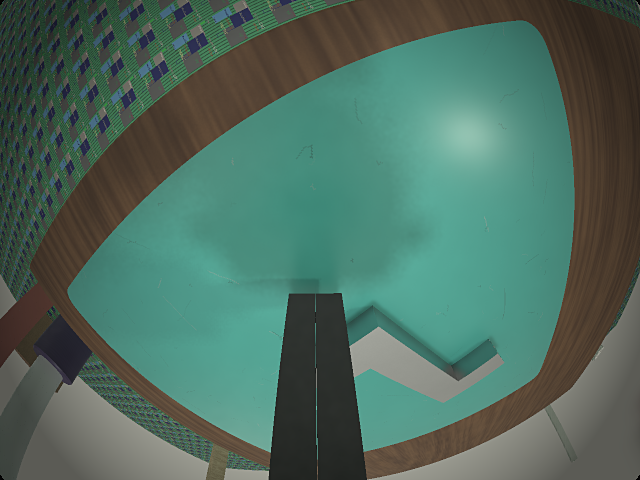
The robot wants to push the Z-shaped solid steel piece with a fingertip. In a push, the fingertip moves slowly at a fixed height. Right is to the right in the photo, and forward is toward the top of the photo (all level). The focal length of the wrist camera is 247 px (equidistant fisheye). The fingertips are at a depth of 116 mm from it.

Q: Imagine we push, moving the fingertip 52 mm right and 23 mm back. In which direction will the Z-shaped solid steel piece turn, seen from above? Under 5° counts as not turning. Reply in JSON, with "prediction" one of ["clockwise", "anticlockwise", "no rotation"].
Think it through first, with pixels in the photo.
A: The push goes from (315, 304) to (407, 330).
In the photo, it goes mostly right.
The center of mass is at (417, 367). Projected to the push's height, it's at (419, 371).
The push's line passes above the center of mass.
Pushing right, above the center of mass, turns it clockwise.
Answer: {"prediction": "clockwise"}
